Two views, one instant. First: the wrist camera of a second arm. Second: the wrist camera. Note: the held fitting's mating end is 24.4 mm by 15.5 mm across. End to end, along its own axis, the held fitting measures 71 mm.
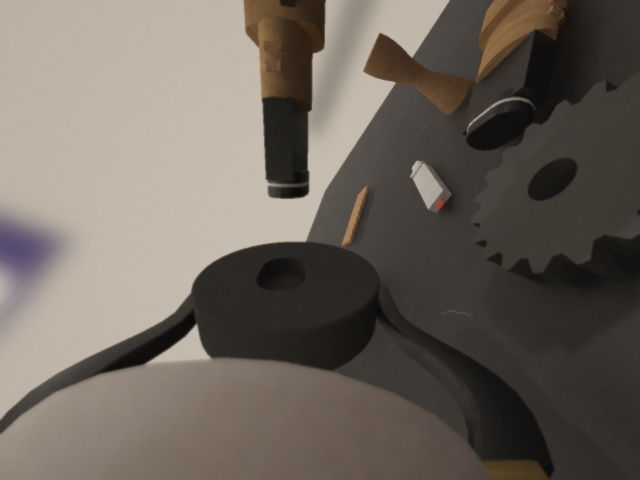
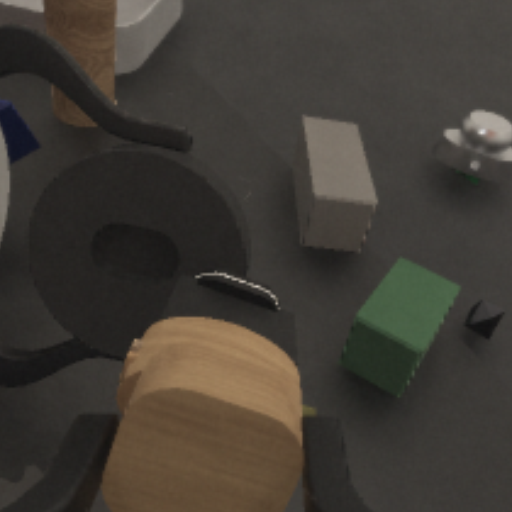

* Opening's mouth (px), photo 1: (282, 272)
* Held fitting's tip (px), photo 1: (289, 195)
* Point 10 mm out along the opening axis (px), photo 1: (281, 245)
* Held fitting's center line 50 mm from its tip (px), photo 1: (287, 58)
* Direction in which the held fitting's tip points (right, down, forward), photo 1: [-0.02, 0.95, 0.32]
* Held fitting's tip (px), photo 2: (233, 302)
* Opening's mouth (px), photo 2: (135, 254)
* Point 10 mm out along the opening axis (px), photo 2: (125, 264)
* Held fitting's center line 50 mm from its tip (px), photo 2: (215, 403)
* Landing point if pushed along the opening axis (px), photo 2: (241, 276)
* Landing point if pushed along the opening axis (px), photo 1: (291, 241)
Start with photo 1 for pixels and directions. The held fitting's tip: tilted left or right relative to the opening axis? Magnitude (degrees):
Left, 1°
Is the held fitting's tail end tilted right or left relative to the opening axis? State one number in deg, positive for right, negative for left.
1
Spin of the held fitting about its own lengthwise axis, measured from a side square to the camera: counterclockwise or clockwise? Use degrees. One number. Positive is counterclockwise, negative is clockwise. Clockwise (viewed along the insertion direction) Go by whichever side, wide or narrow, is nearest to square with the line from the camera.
-16
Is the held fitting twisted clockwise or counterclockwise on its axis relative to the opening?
Clockwise
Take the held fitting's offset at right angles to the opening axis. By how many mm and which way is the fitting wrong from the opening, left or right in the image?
4.0 mm right
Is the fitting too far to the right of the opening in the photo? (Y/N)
Y
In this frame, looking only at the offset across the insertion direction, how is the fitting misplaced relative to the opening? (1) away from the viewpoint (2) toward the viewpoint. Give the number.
1
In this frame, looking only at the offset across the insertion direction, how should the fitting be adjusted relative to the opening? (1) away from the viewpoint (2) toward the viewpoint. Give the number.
2
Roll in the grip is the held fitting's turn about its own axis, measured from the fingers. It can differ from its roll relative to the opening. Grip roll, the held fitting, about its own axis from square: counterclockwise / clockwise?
Clockwise
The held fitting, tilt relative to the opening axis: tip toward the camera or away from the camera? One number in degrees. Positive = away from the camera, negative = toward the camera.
-2
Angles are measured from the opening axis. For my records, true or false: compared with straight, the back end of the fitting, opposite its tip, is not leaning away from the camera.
False
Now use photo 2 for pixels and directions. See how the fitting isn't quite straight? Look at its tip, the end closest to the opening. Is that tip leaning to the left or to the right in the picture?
Left
